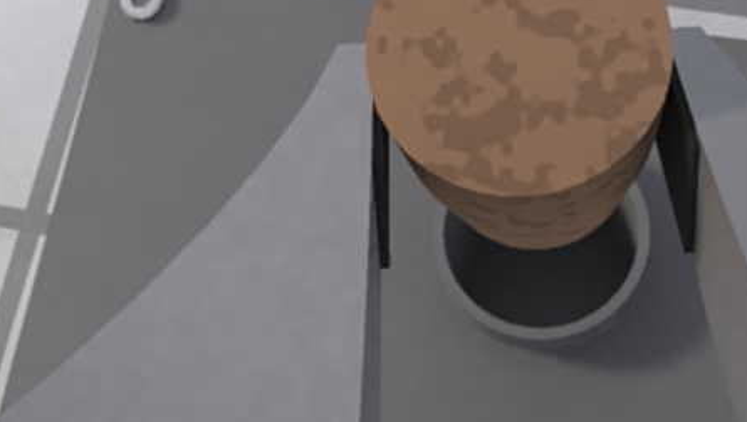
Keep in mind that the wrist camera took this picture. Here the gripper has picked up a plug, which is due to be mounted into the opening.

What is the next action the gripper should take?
Tilt the plug's back end 2.0° to the far side, pivoting on its leading end. Move the plug 1 mm left and 3 mm to the far side. Then guide it straight in.
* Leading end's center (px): x=535, y=155
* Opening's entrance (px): x=540, y=231
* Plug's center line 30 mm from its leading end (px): x=519, y=54
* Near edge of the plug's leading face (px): x=549, y=248
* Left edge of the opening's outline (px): x=444, y=245
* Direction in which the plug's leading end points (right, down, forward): [0.11, 0.32, 0.94]
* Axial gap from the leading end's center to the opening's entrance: 41 mm
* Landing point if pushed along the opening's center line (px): x=549, y=256
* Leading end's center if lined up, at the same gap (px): x=524, y=125
